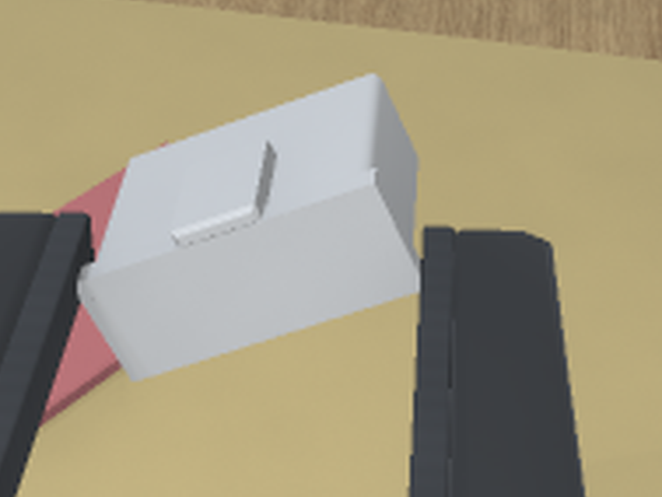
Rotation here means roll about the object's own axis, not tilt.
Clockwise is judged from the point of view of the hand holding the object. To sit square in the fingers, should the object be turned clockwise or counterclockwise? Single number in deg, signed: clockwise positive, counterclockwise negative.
24

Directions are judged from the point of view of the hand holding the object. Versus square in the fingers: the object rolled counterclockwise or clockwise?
Counterclockwise
